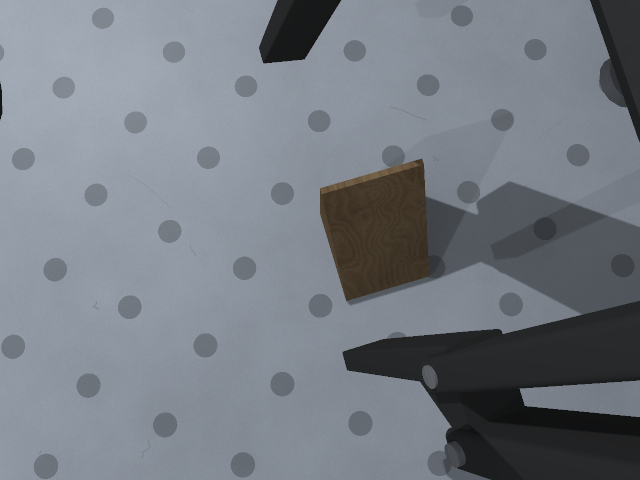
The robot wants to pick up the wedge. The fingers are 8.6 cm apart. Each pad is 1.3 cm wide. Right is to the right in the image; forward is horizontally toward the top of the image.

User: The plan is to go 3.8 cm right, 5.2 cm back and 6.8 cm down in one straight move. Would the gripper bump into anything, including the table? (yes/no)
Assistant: yes
